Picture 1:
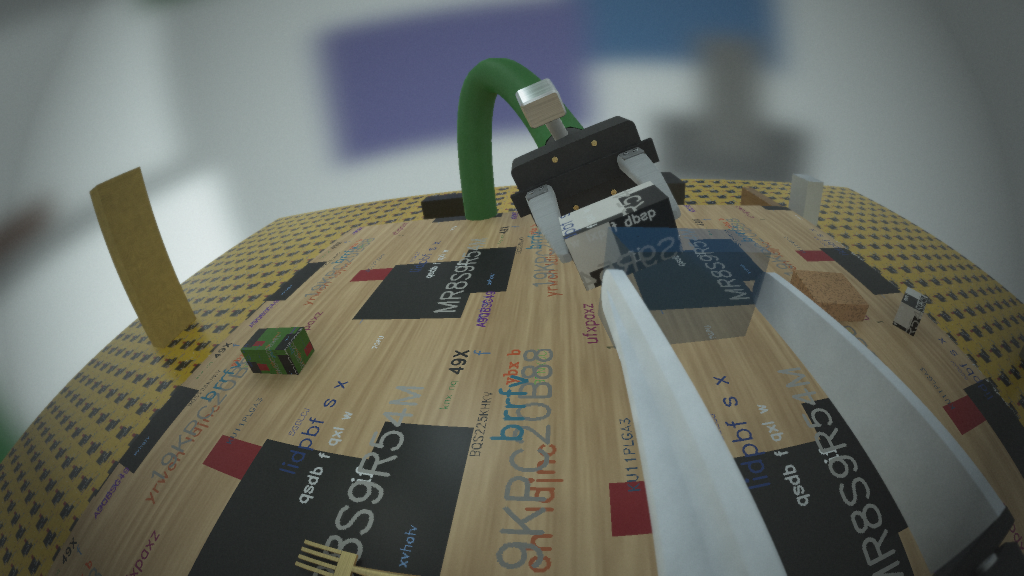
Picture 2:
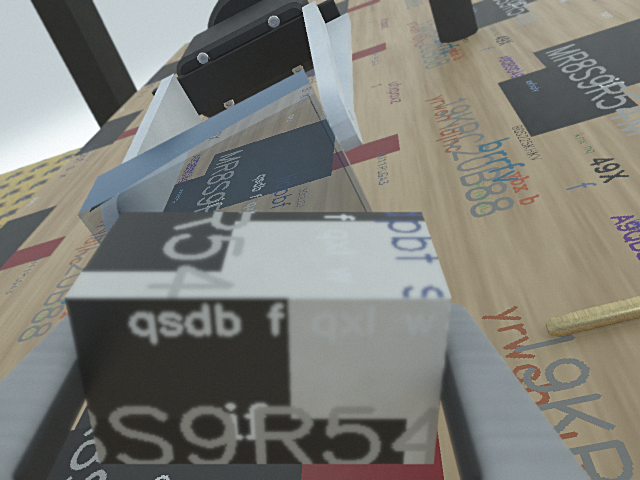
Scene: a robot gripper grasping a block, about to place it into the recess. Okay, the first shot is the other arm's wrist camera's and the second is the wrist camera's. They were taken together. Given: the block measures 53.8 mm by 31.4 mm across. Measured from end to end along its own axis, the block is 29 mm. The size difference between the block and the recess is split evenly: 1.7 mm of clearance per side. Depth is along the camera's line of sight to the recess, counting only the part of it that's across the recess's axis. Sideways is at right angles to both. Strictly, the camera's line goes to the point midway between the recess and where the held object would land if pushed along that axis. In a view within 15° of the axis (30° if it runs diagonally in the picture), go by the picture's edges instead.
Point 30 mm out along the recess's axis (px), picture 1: (643, 244)
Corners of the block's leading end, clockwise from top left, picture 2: (122, 211), (421, 211), (410, 353), (143, 353)
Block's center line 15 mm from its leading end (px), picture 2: (269, 332)

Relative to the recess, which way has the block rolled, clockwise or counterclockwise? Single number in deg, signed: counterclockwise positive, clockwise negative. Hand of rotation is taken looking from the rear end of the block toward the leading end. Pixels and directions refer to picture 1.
-26

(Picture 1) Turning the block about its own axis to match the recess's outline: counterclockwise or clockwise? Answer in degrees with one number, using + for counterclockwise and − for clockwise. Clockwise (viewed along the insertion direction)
+26
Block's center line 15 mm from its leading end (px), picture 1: (619, 233)

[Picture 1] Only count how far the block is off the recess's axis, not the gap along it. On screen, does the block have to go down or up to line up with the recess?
Up
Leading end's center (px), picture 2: (274, 286)
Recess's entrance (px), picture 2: (234, 222)

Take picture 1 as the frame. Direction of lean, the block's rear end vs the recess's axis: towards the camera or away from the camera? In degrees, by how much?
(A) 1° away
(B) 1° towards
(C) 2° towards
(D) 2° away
D

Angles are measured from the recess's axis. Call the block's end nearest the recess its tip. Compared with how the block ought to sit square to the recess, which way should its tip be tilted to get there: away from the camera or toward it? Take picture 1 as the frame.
Away from the camera

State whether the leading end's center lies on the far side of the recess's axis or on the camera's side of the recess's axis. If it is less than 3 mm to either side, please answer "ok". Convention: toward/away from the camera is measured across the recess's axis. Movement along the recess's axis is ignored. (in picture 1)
Camera's side
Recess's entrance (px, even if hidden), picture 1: (670, 271)
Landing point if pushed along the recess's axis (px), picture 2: (267, 215)

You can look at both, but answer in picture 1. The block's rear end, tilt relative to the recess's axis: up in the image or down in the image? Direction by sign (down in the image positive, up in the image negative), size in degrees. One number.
-6

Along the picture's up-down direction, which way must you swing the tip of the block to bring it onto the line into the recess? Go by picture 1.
Upward
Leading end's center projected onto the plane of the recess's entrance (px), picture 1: (653, 276)
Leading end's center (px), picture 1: (626, 246)

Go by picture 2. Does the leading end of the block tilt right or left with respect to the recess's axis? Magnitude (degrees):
7° right

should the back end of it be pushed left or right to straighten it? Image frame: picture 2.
right
